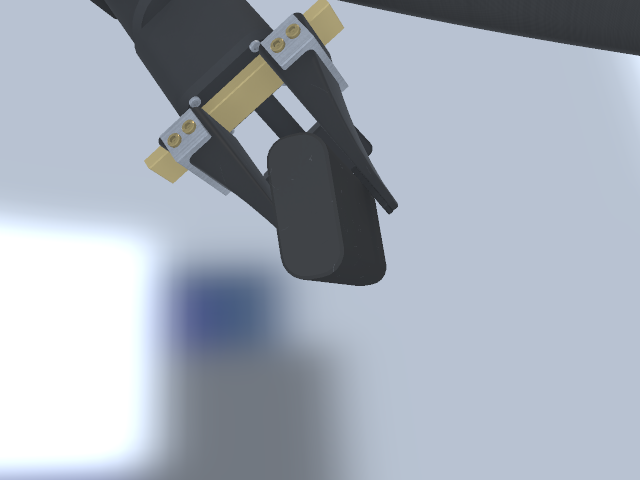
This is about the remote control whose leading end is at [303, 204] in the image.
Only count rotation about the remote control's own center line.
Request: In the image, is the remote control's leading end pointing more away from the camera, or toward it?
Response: Toward
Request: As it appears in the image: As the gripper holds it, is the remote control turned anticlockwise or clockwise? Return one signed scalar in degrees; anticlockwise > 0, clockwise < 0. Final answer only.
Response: -30
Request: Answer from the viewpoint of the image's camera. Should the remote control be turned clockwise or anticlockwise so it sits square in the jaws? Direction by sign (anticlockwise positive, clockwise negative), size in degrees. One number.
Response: 30
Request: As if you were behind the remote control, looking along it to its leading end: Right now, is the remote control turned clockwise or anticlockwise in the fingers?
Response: Anticlockwise
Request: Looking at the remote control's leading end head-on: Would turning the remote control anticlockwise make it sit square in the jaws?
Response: Yes
